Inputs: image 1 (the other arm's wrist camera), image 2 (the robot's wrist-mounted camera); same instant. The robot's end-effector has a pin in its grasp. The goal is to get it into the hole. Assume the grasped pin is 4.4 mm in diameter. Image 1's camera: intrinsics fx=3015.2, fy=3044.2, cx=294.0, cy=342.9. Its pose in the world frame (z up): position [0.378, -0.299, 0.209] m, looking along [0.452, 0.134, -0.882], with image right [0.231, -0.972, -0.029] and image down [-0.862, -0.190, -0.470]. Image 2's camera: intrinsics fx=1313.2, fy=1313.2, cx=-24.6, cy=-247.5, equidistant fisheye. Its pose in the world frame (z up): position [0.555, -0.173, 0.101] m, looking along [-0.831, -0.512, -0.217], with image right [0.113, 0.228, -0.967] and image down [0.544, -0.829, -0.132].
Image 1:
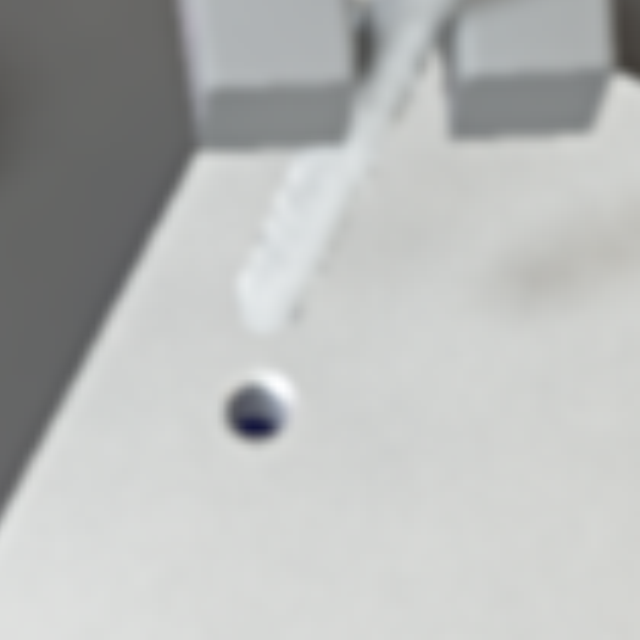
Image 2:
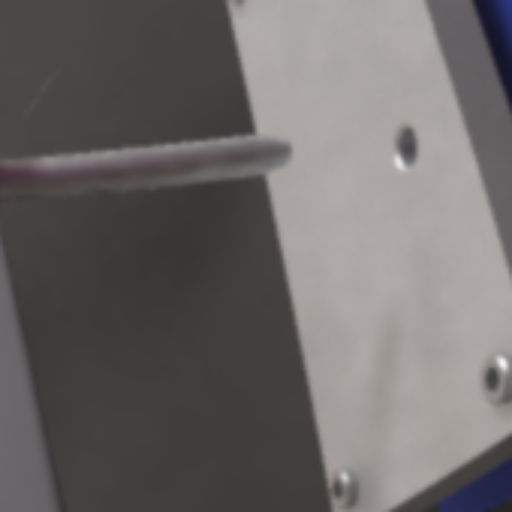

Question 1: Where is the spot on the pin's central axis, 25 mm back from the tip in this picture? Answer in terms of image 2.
(61, 176)
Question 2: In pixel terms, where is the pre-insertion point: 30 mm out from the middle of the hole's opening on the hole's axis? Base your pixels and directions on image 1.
(271, 201)
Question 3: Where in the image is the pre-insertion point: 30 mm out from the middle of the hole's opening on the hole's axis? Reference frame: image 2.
(155, 153)
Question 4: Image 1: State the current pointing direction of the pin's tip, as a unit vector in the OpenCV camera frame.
[-0.20, 0.39, 0.90]
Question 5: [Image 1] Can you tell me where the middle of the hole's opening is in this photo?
(257, 408)
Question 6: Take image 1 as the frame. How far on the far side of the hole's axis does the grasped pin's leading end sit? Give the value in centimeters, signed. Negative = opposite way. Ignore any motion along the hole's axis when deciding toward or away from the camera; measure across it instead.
0.00
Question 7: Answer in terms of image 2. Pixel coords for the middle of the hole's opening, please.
(405, 148)
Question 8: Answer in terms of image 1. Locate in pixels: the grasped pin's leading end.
(262, 314)
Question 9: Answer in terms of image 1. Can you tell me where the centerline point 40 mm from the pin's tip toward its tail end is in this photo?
(404, 21)
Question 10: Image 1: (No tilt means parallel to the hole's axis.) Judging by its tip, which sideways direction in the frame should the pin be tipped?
Right
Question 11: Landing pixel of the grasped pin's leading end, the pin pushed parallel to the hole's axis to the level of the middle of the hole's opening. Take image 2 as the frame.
(405, 147)
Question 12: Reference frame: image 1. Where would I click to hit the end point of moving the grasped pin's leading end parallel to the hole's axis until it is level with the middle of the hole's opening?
(256, 408)
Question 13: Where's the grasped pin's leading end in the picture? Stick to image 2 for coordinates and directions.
(288, 151)
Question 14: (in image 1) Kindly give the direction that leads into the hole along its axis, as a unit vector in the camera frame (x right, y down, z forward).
[-0.04, 0.44, 0.90]
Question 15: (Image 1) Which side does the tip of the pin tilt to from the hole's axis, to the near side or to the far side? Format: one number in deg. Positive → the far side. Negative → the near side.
2
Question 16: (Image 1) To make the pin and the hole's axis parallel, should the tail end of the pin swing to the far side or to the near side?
far side
